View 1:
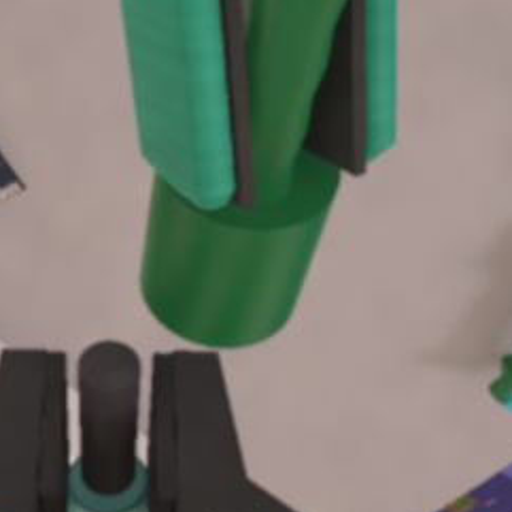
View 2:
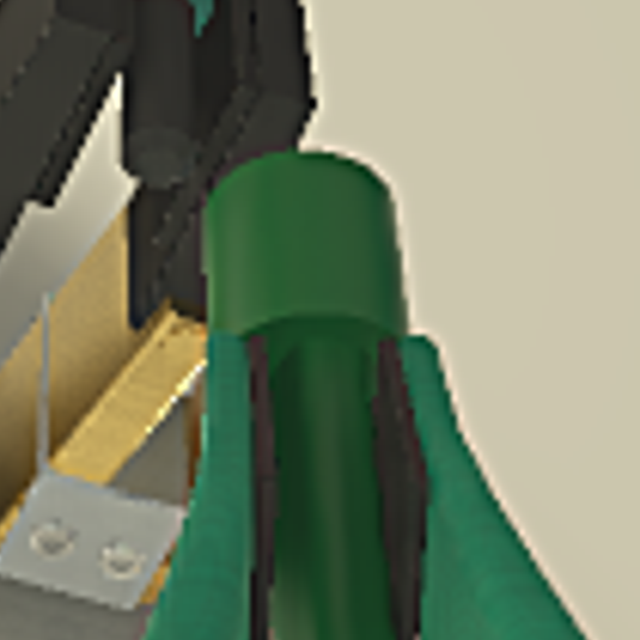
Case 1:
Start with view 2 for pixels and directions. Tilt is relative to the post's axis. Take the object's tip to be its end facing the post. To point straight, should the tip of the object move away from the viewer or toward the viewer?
away
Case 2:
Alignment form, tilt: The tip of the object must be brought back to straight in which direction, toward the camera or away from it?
The tip must be brought back 6° away from the camera.
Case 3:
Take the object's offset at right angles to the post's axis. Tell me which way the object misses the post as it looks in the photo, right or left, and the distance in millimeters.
Right, 12.6 millimeters
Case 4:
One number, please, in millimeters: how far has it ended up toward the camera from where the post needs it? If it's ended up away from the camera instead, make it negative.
-0.7 mm
